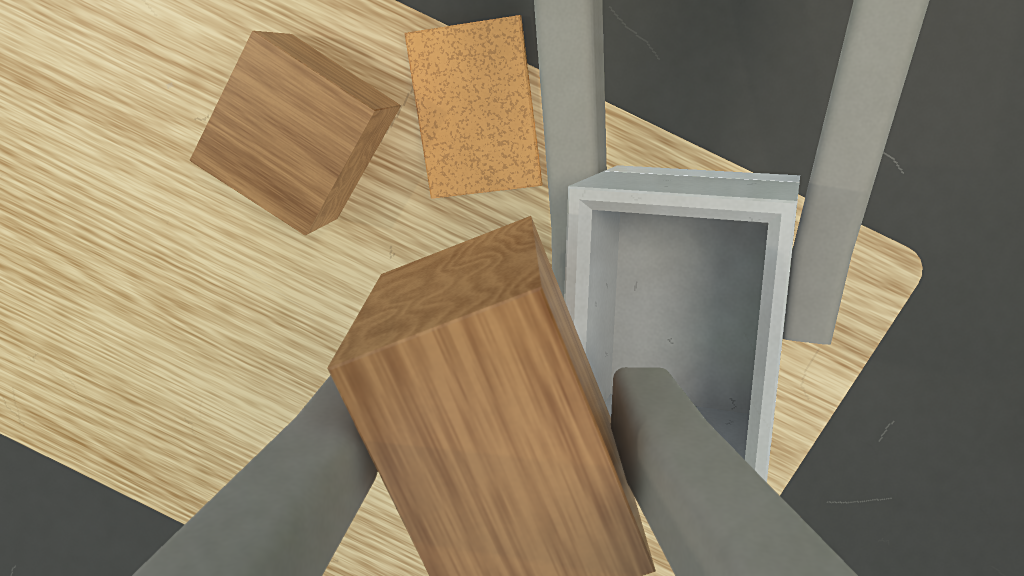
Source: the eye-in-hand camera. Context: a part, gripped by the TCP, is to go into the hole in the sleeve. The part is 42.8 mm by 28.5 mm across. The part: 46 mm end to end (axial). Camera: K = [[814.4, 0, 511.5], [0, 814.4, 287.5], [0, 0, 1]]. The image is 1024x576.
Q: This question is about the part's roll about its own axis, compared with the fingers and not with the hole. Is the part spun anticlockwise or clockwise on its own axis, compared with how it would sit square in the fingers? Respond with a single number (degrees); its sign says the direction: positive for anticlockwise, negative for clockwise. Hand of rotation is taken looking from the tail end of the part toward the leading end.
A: 22
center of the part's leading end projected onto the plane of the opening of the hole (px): [517, 336]
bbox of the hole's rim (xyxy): [579, 211, 767, 469]
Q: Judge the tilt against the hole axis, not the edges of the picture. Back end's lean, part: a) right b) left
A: a
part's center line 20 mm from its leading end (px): [499, 394]
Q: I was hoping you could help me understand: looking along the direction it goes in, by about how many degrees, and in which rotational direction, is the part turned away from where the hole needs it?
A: 22° counterclockwise
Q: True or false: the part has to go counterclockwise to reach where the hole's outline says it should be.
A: False.
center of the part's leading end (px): [500, 350]
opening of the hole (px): [666, 341]
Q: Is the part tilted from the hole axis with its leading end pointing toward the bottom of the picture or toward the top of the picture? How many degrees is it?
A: 2 deg up
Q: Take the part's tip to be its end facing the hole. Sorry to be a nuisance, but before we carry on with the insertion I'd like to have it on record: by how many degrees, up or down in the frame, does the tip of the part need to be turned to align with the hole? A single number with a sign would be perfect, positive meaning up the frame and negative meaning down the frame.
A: -2°
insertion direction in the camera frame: [0.34, -0.23, 0.91]
